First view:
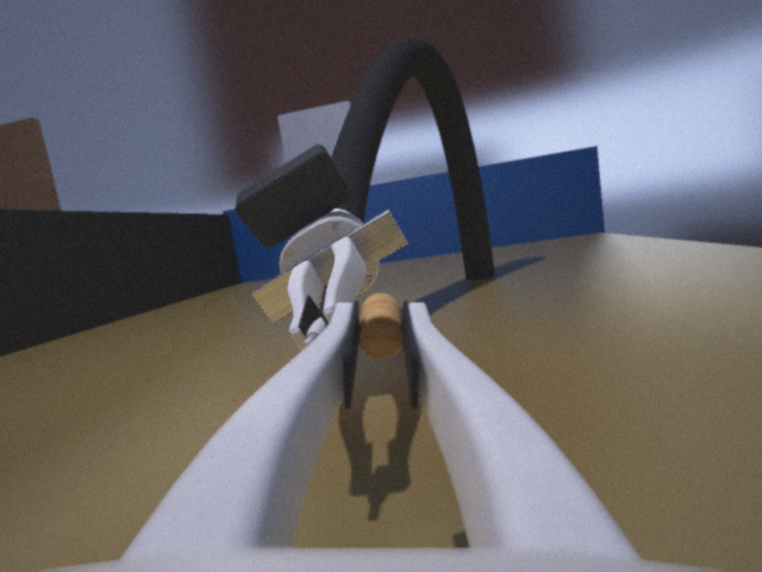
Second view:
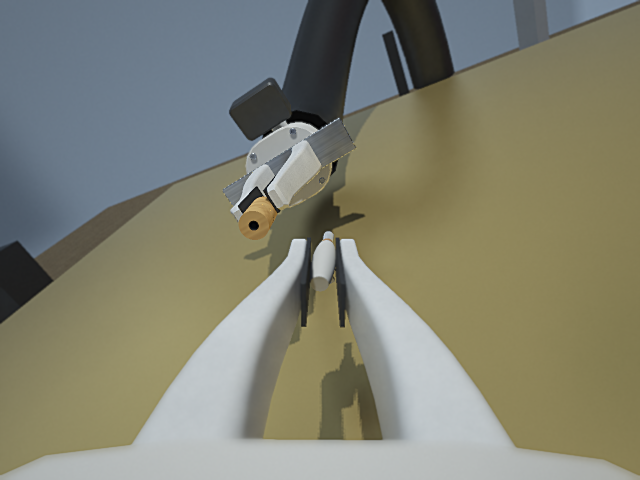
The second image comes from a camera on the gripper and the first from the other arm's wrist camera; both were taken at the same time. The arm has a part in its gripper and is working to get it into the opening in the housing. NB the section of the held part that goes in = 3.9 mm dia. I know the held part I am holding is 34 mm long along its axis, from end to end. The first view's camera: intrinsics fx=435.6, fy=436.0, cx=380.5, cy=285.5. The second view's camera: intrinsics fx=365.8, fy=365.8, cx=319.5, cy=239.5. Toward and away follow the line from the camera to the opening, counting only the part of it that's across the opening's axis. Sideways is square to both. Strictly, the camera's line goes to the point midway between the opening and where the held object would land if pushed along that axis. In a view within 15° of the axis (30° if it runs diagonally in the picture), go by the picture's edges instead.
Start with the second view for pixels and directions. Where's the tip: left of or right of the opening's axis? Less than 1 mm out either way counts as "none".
right
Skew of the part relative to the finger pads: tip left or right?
right
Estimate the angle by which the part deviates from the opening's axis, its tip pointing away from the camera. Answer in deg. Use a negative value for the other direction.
-7
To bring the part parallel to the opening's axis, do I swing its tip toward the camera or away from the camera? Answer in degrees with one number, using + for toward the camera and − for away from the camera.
-7
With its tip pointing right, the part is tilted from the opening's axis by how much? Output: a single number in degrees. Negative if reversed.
1
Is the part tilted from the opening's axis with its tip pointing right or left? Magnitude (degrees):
1 degree right
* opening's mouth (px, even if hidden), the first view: [381, 311]
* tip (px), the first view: [306, 346]
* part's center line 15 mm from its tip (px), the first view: [317, 334]
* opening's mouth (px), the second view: [253, 225]
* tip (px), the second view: [328, 235]
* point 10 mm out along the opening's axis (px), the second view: [248, 233]
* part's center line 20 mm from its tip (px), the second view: [323, 261]
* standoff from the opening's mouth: 9.4 mm
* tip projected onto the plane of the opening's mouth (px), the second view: [329, 227]
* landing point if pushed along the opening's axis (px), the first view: [302, 357]
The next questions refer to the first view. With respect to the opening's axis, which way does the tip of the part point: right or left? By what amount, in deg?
7 degrees left
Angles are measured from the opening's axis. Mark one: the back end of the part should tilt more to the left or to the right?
left
